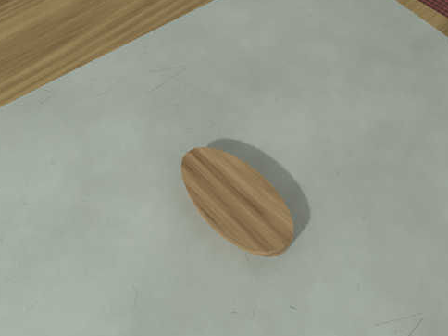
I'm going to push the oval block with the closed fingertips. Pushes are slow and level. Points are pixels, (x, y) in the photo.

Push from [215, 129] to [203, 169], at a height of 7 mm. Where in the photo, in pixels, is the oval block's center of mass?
[235, 200]

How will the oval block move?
It slides, and turns counterclockwise by about 25° (seen from above).
